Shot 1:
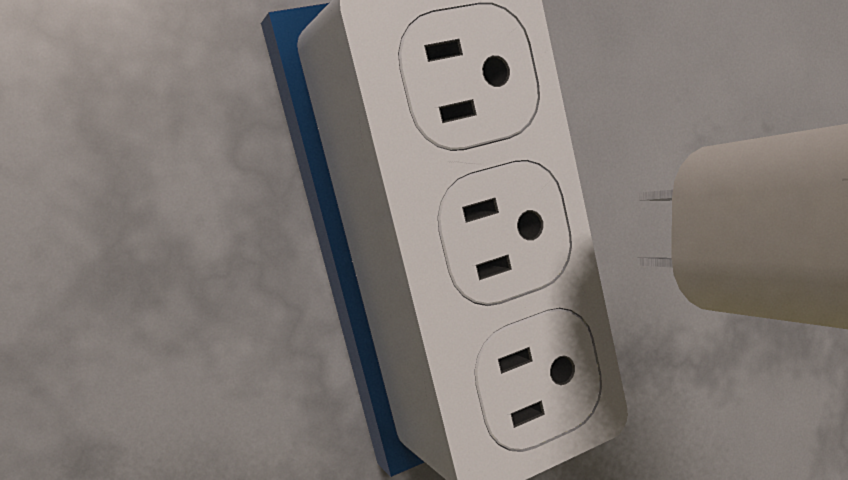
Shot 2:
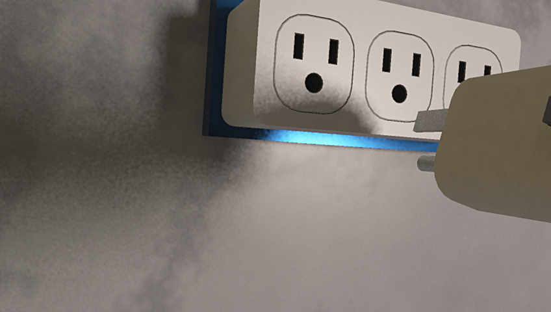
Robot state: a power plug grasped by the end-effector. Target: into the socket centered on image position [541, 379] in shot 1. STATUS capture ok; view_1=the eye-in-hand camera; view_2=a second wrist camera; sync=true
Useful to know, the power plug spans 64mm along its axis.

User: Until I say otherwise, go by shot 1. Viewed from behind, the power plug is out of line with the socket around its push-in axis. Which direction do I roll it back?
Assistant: Counterclockwise
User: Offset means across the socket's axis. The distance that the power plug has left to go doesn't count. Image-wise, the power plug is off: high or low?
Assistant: High
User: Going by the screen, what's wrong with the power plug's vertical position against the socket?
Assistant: It's high
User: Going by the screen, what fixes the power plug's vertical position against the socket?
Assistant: Bring it lower
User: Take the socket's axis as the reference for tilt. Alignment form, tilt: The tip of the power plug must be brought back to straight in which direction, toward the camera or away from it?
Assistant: The tip must be brought back 2° toward the camera.
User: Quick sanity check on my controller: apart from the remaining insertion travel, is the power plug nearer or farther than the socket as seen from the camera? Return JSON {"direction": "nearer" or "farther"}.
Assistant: {"direction": "farther"}
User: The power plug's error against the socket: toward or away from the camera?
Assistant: Away
